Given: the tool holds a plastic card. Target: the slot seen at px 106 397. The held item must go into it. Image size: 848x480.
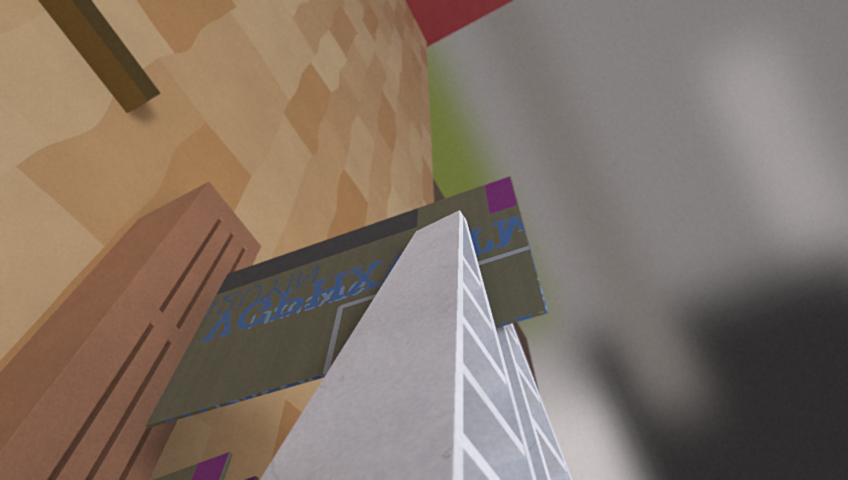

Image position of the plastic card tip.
(193, 338)
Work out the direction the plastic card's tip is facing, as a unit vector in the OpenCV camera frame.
[-0.93, 0.31, 0.21]
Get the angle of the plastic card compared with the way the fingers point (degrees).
90
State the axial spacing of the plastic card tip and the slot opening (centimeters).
2.30
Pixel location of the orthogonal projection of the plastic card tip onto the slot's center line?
(178, 366)
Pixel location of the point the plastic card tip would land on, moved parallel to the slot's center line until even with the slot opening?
(124, 369)
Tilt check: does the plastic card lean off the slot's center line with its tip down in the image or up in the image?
up
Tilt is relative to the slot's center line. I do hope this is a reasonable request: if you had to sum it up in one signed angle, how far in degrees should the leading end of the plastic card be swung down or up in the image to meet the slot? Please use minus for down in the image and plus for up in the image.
-5°
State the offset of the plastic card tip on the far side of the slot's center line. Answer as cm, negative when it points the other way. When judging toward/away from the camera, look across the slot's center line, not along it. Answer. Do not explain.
0.82
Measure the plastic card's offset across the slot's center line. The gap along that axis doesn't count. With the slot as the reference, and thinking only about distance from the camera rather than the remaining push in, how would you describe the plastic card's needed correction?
Closer to the camera
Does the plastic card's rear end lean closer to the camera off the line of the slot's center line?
no
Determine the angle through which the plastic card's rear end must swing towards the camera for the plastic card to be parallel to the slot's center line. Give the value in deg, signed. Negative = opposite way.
3
